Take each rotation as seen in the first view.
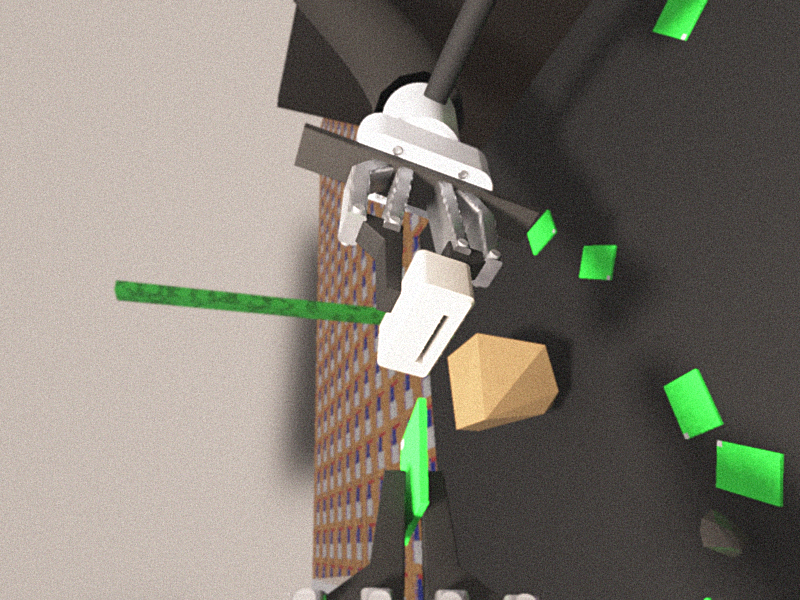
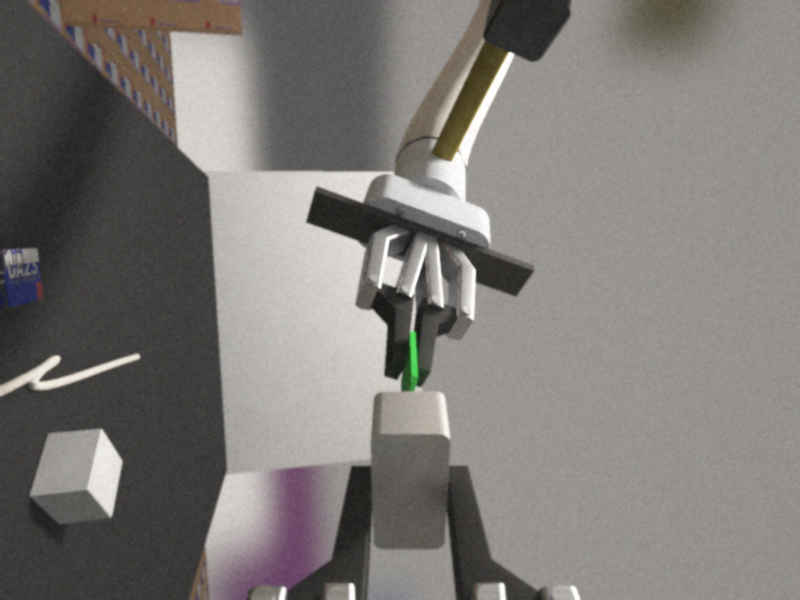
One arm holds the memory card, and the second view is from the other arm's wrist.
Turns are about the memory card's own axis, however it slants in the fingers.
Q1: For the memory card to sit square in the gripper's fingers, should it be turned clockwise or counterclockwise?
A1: Counterclockwise
